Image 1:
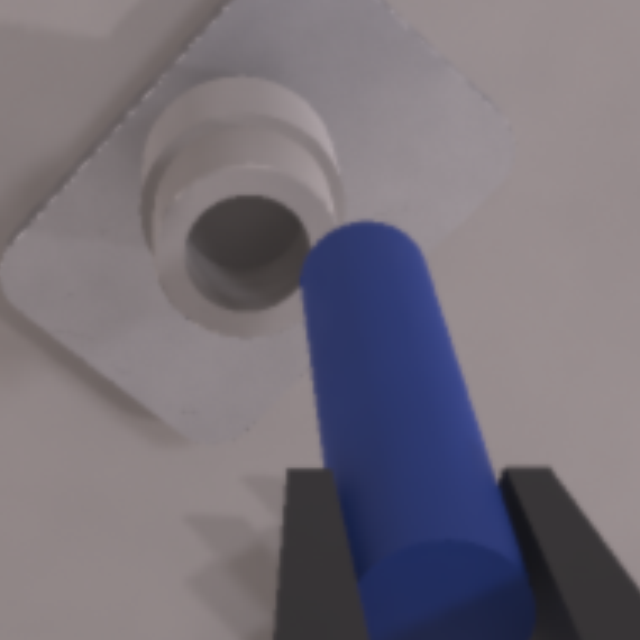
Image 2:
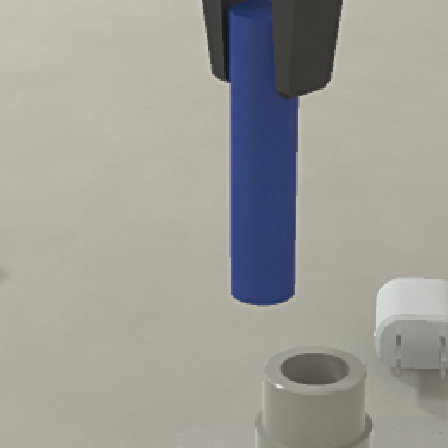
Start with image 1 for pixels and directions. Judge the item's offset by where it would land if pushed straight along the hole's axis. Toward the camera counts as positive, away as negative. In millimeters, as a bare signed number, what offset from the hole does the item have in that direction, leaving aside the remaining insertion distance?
2

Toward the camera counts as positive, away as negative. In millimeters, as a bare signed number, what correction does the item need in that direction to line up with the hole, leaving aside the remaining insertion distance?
-2

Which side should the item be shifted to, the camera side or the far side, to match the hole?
The far side, 2 mm.

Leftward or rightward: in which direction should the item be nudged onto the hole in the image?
Leftward
